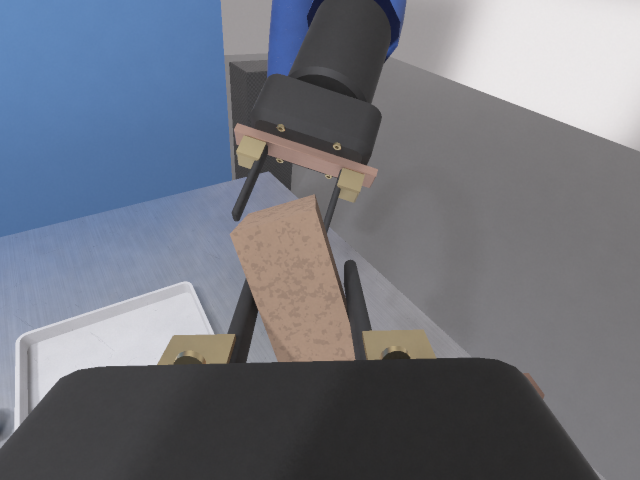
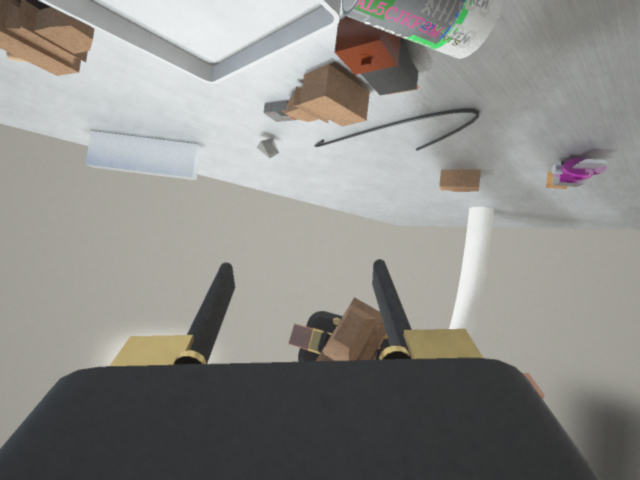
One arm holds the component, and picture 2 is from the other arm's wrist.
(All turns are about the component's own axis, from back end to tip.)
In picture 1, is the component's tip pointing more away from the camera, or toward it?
Away
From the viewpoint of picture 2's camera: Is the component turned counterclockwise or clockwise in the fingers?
Clockwise
